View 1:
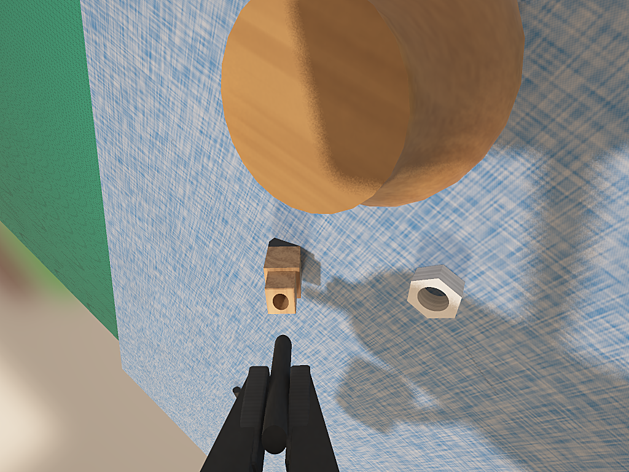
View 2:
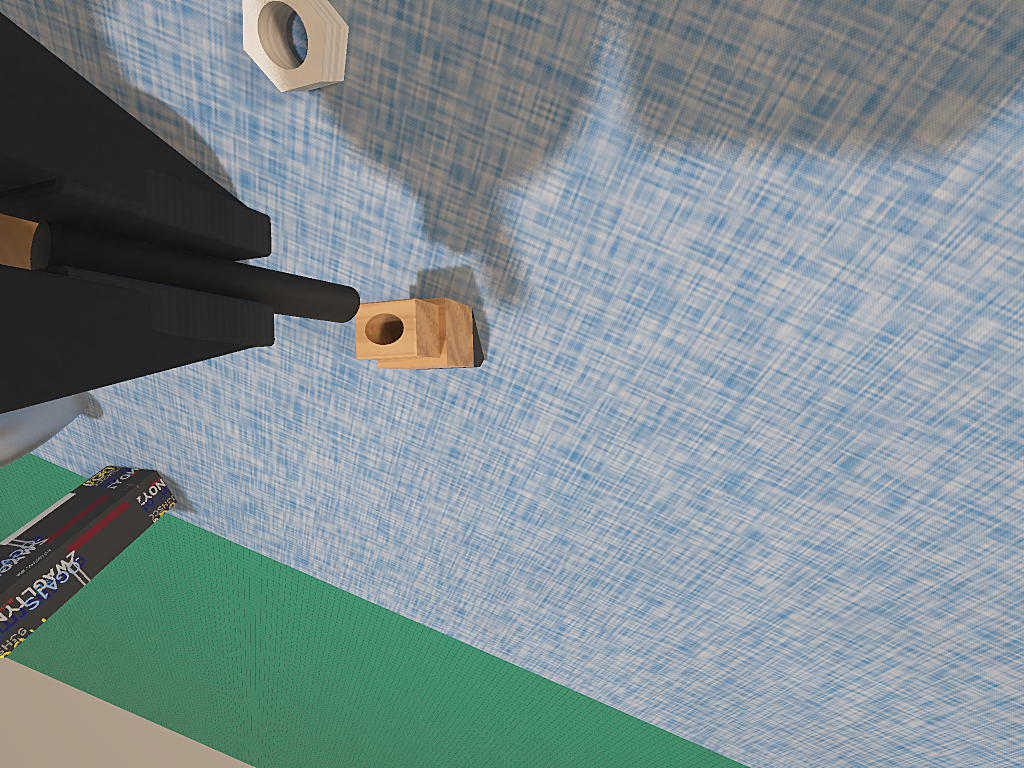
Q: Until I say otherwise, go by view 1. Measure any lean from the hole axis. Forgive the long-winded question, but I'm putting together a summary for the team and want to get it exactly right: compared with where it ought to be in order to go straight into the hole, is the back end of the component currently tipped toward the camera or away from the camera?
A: Toward

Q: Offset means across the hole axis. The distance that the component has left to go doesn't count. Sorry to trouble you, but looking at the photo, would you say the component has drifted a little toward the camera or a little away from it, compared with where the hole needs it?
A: away

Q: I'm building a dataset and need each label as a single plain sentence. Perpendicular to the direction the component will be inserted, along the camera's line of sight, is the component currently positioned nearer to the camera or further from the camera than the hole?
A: It is positioned further from the camera.

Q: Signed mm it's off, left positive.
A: -3 mm

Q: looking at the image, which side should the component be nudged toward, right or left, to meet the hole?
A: left
